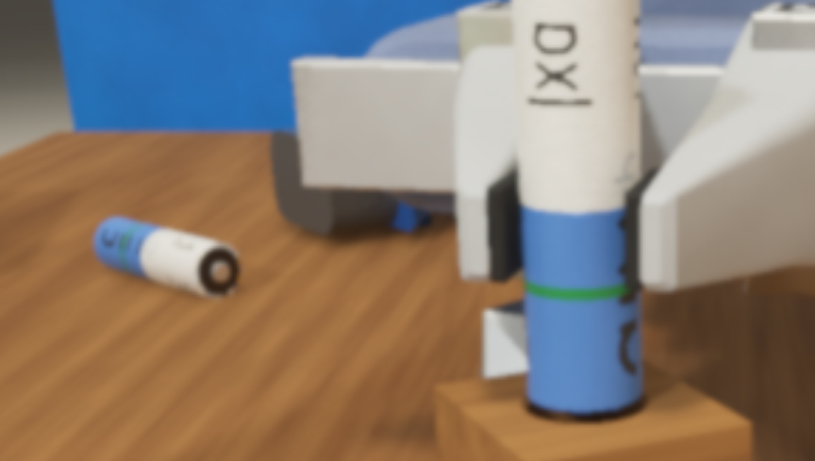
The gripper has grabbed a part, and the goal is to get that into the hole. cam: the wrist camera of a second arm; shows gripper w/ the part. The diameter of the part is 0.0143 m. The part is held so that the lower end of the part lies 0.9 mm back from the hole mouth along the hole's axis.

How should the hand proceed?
It's lined up and straight, so push it straight in.
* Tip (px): (585, 395)
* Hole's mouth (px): (585, 402)
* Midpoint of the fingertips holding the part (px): (563, 239)
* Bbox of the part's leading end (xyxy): [528, 377, 641, 414]
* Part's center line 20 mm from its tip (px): (581, 236)
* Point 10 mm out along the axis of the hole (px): (583, 325)
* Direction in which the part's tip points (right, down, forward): [0.02, 0.91, 0.42]
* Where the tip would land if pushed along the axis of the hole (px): (585, 401)
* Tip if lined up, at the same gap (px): (585, 395)
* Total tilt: 0°
